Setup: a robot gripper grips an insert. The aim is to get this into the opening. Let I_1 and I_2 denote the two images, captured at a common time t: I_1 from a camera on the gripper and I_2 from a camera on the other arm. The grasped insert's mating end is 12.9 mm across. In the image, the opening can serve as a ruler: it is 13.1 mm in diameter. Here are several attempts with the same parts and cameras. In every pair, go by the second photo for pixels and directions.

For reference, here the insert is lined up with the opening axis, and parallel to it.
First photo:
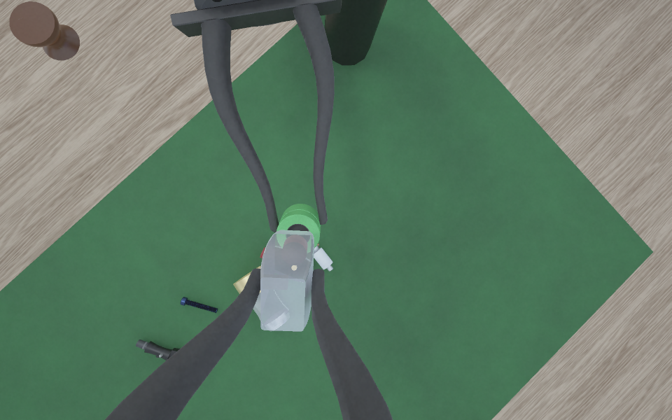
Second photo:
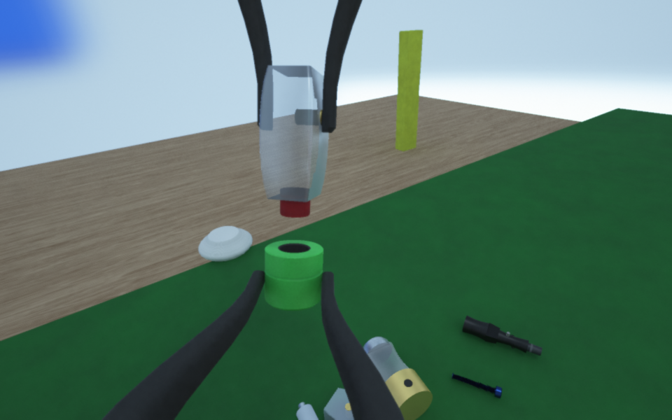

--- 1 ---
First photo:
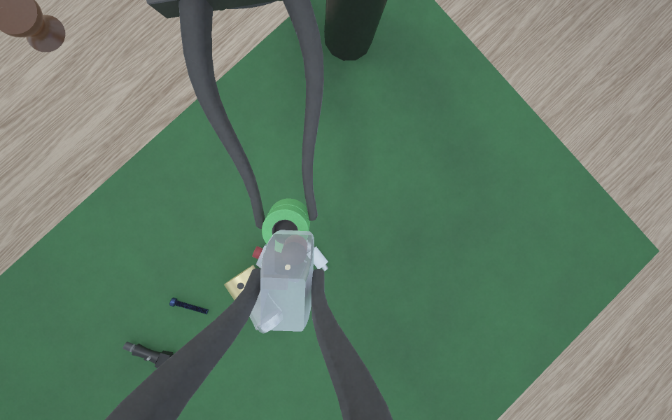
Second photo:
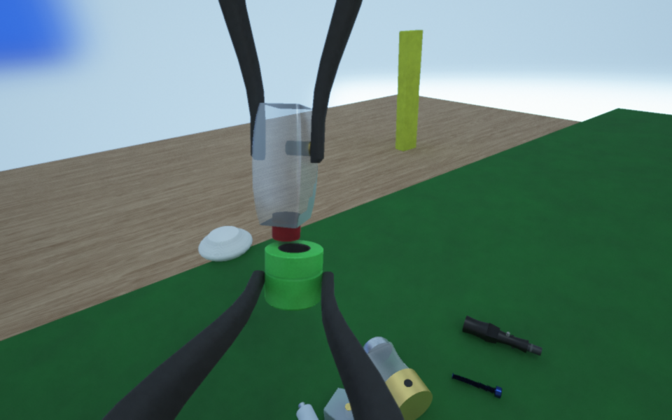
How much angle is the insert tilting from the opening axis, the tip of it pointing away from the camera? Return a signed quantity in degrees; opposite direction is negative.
0
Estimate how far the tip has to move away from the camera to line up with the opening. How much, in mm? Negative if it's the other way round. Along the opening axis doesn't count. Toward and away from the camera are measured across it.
-8

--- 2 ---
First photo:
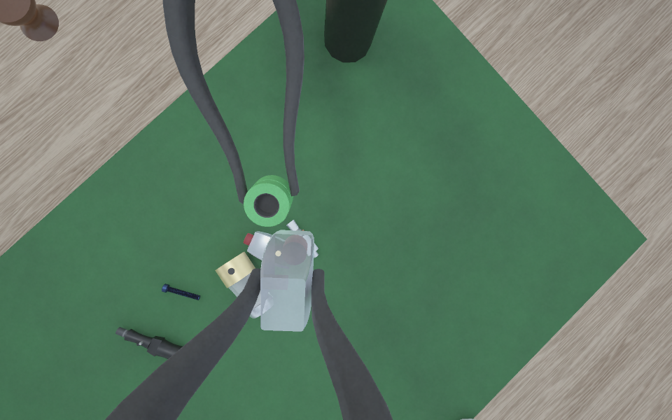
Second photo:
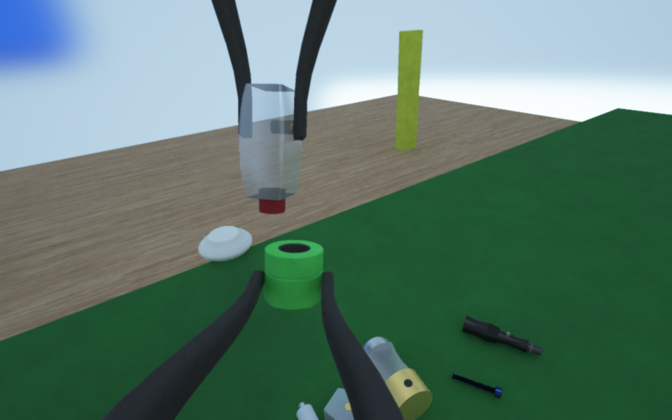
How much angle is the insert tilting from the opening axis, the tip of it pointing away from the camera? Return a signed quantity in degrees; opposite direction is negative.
0
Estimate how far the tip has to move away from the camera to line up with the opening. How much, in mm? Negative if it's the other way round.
-23

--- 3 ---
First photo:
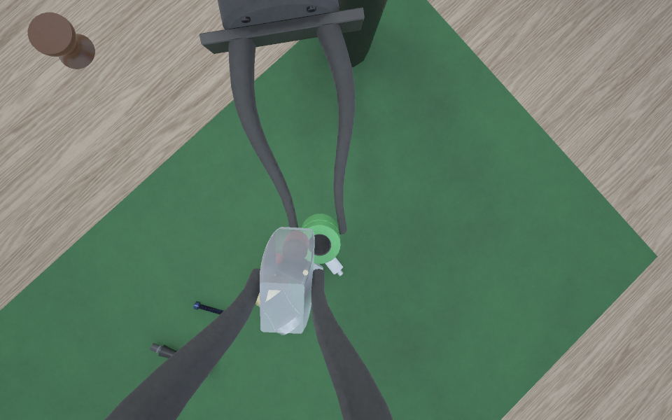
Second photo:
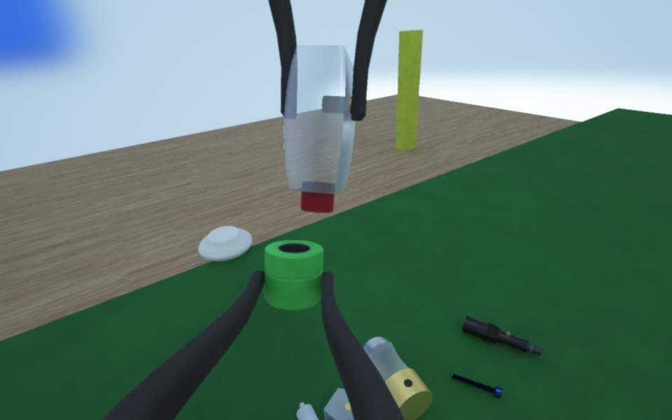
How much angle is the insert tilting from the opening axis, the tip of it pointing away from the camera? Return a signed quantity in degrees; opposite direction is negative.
-4
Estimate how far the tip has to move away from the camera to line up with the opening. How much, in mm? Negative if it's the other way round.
13

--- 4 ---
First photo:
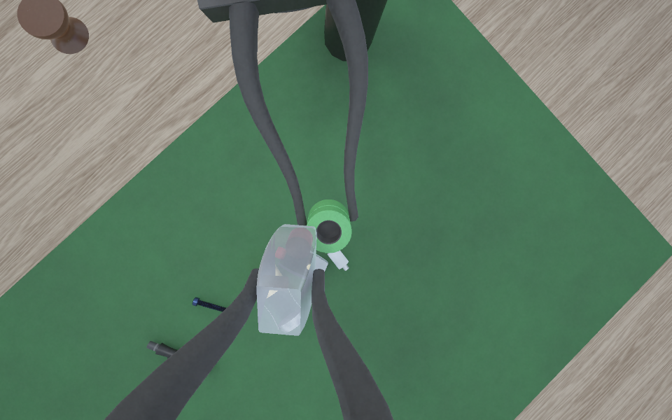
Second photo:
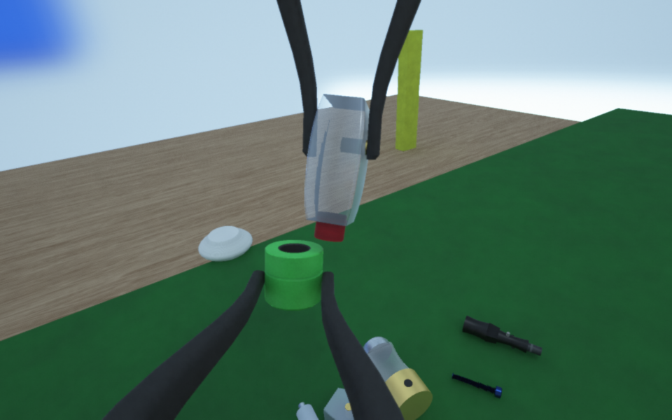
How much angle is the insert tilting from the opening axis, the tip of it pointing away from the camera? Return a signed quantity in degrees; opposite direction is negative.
-7
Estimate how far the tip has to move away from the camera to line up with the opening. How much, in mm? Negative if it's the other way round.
2
